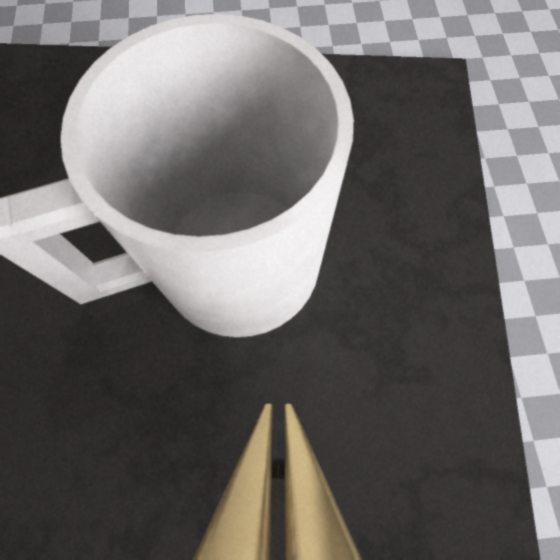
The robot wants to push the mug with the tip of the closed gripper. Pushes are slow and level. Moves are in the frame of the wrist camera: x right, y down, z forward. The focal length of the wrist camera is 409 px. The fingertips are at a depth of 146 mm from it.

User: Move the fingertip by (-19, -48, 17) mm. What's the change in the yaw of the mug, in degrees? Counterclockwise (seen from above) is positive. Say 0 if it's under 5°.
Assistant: 0

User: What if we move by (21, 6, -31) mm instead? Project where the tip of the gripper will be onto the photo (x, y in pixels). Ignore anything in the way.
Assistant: (354, 470)
